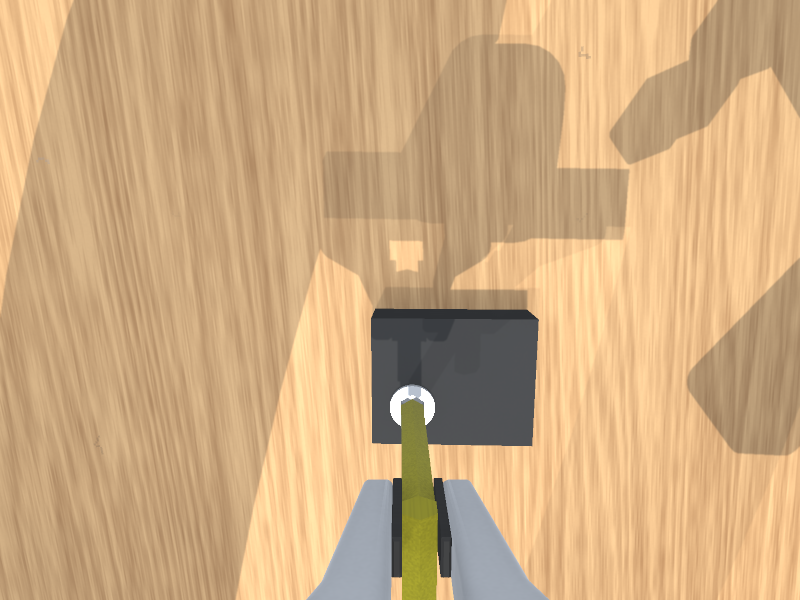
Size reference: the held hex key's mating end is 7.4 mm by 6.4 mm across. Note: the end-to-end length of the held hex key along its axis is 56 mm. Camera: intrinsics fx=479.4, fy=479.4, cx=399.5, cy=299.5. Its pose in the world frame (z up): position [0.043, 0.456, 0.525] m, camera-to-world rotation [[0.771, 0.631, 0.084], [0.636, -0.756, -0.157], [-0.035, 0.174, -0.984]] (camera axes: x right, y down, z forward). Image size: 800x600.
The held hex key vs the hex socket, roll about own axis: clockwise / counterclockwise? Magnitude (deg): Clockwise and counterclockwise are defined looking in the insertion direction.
0.0 degrees
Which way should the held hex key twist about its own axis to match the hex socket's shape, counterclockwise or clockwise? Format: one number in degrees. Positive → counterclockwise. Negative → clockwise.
0.0
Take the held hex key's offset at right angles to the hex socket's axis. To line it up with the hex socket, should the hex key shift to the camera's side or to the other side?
the other side
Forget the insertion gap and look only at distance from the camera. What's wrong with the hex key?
Too close to the camera.
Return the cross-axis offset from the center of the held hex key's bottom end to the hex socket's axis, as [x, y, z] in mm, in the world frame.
[1.4, -1.7, 0.0]
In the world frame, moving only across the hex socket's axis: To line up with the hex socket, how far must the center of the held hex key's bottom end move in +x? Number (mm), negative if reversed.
1
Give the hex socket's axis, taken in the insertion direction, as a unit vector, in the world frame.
[0.00, 0.00, -1.00]
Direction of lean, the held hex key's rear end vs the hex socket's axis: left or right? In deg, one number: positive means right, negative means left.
2.0
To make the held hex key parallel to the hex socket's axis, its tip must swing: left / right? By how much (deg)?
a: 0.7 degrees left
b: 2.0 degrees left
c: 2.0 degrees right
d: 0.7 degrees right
c
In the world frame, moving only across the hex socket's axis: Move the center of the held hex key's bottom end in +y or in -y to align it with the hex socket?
-y
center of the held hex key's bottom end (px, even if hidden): (412,410)
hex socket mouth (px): (412,407)
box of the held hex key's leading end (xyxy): [402, 400, 421, 419]
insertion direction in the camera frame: [0.04, -0.17, 0.98]
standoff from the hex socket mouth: 7 mm
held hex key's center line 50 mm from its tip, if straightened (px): (409,516)
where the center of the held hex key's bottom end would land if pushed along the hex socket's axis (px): (412,400)
